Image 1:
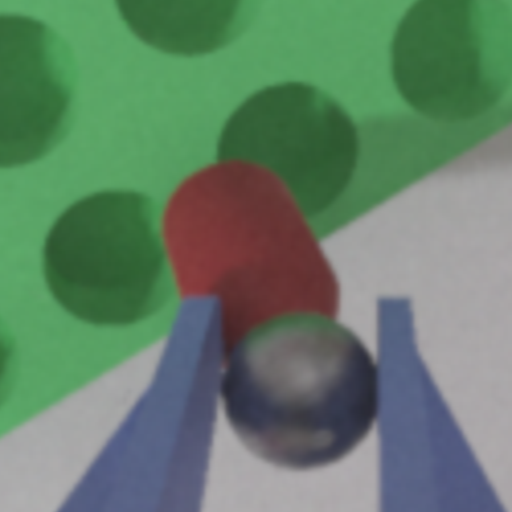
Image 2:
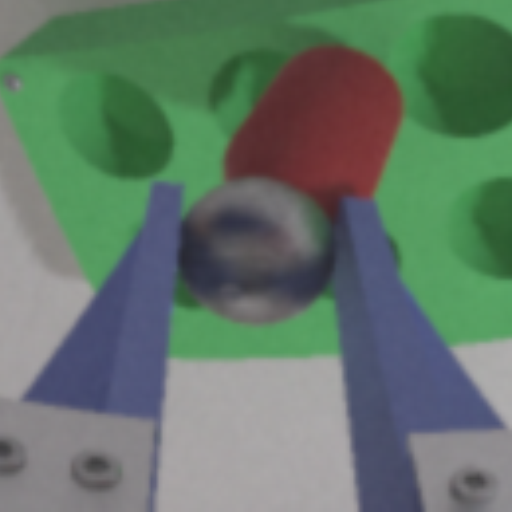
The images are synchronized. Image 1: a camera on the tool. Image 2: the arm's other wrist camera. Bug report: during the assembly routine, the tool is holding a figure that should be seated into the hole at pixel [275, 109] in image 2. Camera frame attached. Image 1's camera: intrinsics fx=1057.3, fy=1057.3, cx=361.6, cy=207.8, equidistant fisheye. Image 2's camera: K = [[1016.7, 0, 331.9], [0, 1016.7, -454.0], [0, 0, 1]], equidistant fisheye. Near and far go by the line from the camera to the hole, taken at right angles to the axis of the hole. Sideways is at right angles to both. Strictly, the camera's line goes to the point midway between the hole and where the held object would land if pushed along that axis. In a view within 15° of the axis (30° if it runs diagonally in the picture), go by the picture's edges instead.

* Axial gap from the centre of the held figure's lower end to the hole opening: 6.2 mm
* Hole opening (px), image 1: (288, 154)
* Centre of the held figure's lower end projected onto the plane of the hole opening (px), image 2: (346, 86)
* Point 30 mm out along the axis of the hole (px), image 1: (339, 211)
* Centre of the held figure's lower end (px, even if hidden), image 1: (228, 221)
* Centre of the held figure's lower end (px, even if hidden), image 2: (338, 103)
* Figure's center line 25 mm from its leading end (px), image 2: (303, 167)
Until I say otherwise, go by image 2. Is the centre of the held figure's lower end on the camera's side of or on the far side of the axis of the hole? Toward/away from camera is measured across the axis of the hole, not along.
Camera's side
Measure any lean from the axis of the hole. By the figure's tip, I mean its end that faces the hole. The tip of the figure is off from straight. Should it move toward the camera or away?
toward
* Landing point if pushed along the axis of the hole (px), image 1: (221, 209)
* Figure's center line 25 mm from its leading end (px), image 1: (259, 294)
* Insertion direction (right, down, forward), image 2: [0.25, 0.01, 0.97]
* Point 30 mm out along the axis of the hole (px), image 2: (218, 195)
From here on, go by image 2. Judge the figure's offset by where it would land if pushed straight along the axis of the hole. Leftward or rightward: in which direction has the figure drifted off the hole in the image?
Rightward
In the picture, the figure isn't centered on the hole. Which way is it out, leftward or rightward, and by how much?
Rightward, 9.3 mm
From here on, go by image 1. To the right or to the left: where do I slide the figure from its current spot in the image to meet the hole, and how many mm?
To the right, 12.5 mm
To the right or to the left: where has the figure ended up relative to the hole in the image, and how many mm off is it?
To the left, 12.5 mm
